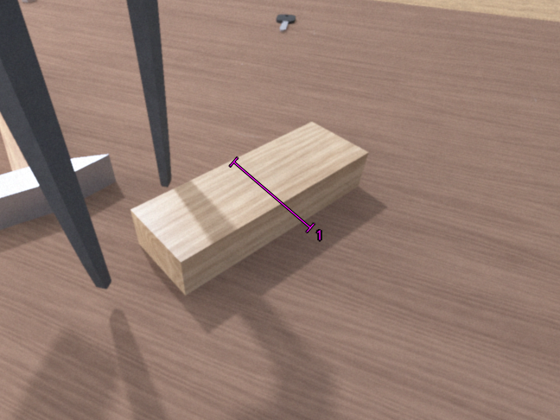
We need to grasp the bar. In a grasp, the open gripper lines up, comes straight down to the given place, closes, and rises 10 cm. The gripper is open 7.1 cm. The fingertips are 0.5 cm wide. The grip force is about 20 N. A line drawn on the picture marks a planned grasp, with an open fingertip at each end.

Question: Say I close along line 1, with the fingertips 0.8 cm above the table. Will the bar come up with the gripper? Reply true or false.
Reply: true
